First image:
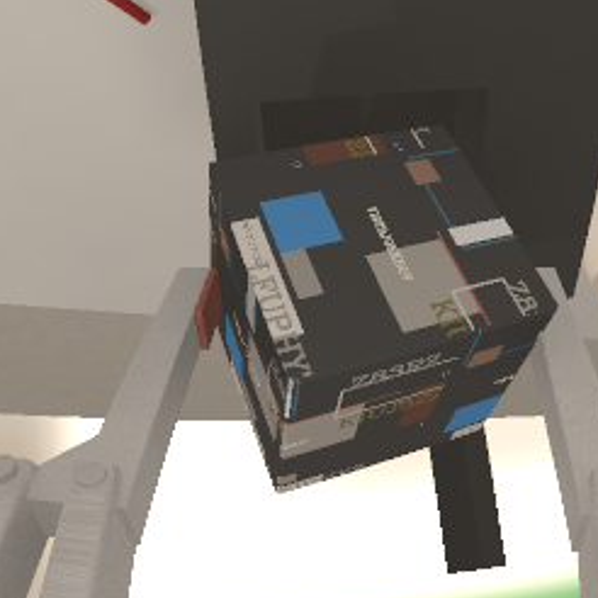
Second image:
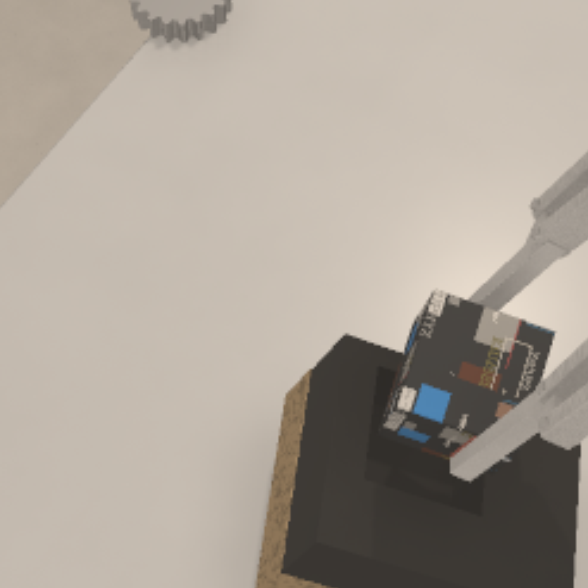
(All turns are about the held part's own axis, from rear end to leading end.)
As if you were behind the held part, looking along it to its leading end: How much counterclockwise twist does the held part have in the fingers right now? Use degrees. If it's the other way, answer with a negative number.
-12
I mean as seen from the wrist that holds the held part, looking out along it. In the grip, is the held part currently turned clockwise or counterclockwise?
clockwise
